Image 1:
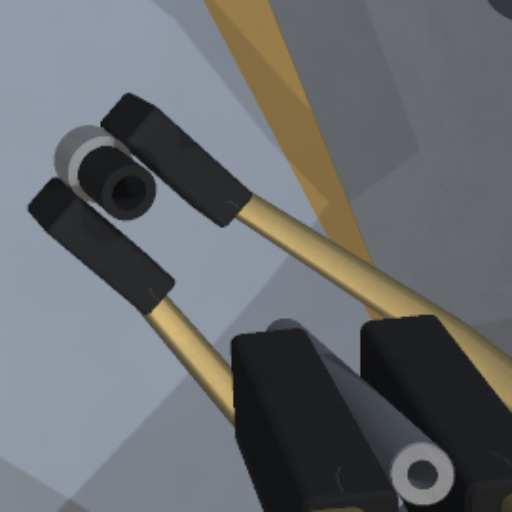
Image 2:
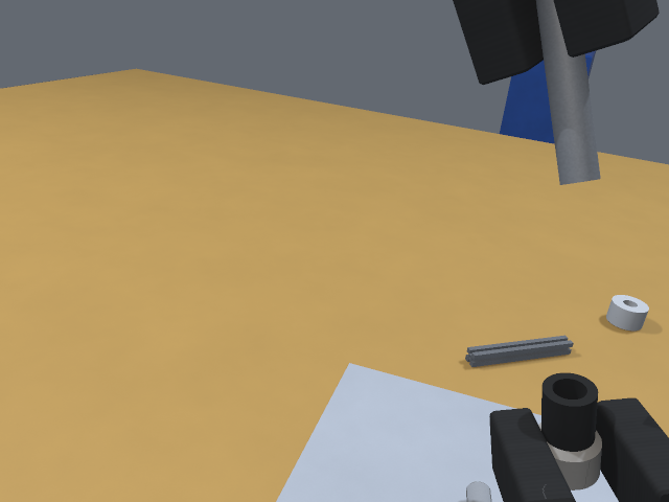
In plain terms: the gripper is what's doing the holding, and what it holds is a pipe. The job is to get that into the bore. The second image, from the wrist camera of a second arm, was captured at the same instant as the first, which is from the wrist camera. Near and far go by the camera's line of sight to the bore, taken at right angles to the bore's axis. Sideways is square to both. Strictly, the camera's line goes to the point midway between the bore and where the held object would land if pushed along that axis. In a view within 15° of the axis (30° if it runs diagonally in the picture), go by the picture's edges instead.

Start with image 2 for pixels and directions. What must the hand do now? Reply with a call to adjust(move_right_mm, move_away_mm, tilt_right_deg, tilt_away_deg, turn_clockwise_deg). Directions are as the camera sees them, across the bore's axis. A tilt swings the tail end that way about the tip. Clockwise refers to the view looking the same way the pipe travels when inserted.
adjust(-0.3, 6.5, 9, -19, 0)
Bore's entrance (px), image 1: (129, 193)
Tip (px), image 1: (286, 339)
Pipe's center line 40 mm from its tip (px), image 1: (386, 439)
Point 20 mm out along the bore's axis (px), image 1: (176, 231)
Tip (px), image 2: (580, 182)
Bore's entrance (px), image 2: (569, 388)
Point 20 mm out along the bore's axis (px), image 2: (572, 310)
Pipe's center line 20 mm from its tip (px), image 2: (565, 65)
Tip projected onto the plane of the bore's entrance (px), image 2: (570, 408)
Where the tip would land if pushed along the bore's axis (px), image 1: (143, 219)
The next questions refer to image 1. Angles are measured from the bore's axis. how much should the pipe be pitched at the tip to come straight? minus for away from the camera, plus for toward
+20.9°
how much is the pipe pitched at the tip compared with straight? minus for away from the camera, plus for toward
-20.9°
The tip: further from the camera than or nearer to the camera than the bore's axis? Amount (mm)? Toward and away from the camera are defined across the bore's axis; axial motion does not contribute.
Further, 6.2 mm
